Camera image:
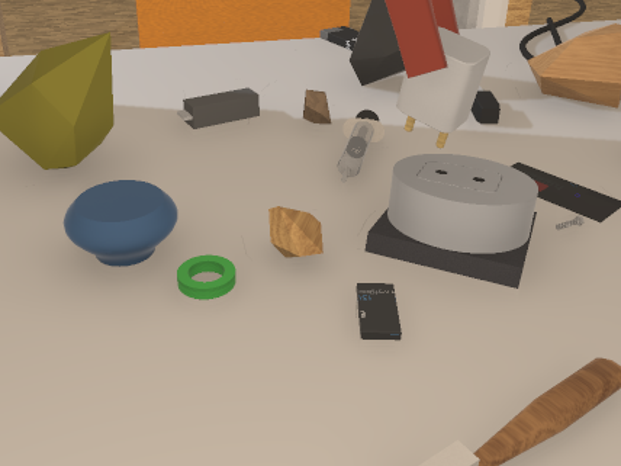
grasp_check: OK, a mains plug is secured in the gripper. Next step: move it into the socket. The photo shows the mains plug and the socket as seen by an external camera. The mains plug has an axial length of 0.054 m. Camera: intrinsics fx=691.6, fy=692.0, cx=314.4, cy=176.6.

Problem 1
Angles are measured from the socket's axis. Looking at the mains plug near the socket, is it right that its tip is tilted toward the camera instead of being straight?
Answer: No
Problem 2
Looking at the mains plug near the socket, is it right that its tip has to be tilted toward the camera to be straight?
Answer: Yes
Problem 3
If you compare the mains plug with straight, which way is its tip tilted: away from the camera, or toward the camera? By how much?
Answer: Away from the camera, 16 degrees
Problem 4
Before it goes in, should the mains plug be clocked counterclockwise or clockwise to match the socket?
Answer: counterclockwise
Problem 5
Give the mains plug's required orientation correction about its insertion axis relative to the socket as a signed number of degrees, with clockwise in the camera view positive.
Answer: -13°
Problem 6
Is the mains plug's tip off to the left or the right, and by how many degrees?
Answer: The left, 9°
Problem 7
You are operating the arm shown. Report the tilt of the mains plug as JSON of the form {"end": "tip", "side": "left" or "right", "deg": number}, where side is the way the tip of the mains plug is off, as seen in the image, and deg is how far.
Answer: {"end": "tip", "side": "left", "deg": 9}
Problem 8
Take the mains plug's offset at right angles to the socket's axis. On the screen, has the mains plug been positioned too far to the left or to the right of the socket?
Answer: It has been positioned too far to the left.
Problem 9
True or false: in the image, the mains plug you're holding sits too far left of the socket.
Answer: True
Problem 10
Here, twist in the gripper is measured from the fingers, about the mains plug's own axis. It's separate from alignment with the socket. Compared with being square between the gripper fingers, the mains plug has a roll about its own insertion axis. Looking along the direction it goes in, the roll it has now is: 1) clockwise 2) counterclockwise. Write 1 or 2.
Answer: 1
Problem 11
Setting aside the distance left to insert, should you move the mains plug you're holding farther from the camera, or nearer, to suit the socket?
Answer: Nearer
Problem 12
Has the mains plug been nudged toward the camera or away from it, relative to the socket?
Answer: Away from it
